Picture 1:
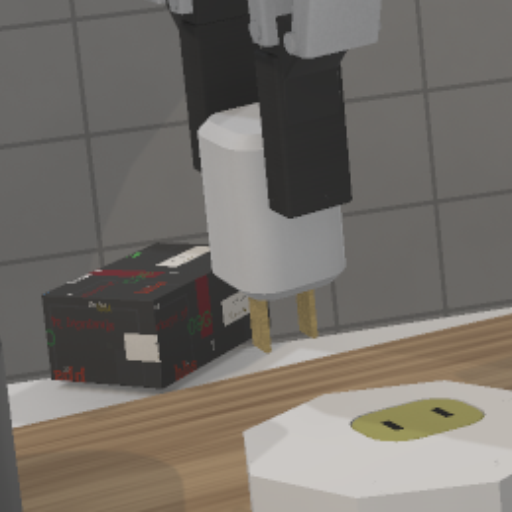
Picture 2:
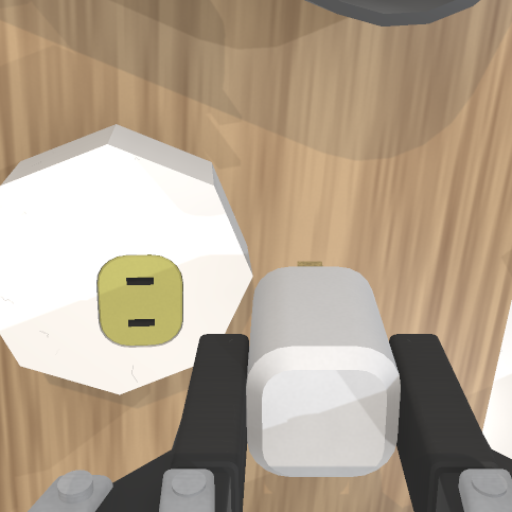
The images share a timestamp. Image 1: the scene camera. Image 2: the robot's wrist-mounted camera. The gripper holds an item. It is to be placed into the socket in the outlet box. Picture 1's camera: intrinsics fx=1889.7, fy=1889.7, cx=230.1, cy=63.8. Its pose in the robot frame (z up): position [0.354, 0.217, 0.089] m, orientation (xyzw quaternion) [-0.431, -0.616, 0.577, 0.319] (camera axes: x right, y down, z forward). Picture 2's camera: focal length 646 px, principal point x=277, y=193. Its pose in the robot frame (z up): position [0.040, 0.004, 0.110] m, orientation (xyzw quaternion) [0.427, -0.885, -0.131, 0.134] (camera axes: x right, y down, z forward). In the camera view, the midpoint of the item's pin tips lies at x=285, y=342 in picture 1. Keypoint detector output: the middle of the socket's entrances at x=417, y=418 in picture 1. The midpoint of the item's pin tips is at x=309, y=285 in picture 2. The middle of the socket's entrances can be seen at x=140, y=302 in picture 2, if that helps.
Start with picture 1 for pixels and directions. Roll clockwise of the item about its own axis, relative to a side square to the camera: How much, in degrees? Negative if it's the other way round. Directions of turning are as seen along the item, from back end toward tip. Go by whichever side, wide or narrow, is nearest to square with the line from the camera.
-28

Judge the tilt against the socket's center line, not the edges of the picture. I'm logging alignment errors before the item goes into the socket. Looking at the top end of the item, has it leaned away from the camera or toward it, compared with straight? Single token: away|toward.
toward

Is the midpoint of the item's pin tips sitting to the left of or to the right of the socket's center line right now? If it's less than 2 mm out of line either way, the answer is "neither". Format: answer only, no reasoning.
left

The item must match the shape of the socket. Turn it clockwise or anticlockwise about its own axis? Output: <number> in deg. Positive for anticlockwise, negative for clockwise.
-2

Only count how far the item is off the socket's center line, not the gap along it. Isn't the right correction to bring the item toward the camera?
Yes

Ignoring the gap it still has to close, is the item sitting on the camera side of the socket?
No
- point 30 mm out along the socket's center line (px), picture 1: x=404, y=285
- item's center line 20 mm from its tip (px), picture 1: x=278, y=263
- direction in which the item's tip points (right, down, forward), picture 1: [0.10, 0.96, 0.26]
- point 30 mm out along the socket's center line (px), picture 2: x=131, y=369
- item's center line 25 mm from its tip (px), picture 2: x=314, y=334
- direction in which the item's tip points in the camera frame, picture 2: [0.00, -0.30, 0.96]
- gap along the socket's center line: 9.9 mm
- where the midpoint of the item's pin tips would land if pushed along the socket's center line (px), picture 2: x=302, y=268
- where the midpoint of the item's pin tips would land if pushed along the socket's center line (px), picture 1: x=290, y=382

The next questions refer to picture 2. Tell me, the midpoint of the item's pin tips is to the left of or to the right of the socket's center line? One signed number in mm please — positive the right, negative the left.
+44.4
